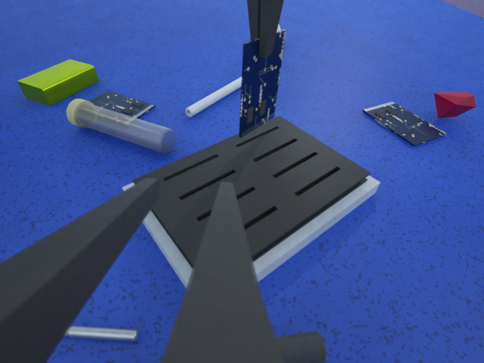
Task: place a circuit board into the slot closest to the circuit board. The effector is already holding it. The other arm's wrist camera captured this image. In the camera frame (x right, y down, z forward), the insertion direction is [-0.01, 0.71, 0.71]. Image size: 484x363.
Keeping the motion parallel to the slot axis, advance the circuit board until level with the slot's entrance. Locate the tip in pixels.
(256, 136)
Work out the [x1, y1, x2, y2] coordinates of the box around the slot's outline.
[235, 126, 279, 147]
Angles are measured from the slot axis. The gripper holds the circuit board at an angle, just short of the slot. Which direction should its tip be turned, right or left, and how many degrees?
Right, 2 degrees
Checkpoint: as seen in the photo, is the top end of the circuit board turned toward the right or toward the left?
right
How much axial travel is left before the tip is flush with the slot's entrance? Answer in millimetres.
8 mm
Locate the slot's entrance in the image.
(258, 136)
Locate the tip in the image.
(257, 127)
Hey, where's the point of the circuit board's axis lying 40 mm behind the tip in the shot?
(262, 72)
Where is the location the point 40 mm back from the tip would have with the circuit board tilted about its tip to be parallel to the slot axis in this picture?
(260, 73)
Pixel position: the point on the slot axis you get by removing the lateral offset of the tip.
(258, 127)
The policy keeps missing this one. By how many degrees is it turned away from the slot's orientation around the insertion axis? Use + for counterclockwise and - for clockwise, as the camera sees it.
11°
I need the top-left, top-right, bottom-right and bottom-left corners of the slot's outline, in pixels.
(235, 145), (276, 126), (279, 128), (237, 147)
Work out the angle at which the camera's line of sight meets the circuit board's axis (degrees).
58 degrees
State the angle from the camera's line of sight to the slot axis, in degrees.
55 degrees
